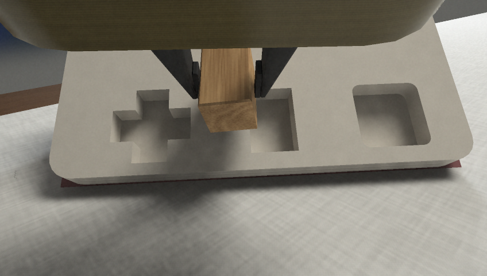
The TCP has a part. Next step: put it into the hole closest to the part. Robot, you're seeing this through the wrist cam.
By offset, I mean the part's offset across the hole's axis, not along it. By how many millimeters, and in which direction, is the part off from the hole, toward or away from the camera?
4 mm away from the camera

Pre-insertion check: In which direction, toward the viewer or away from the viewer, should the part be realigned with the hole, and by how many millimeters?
Toward the viewer, 4 mm

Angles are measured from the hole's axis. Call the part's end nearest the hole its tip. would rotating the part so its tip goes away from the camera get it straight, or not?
yes

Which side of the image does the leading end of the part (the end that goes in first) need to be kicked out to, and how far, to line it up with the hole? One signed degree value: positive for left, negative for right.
9°

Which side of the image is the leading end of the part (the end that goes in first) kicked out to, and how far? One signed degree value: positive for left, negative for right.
-9°

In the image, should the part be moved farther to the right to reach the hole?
Yes
